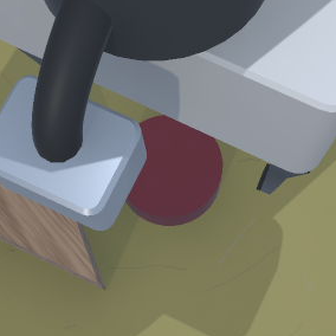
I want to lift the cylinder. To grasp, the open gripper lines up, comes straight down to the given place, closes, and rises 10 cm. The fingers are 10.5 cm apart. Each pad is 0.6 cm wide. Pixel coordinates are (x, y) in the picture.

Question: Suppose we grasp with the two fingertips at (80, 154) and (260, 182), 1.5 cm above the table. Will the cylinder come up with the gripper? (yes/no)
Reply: yes
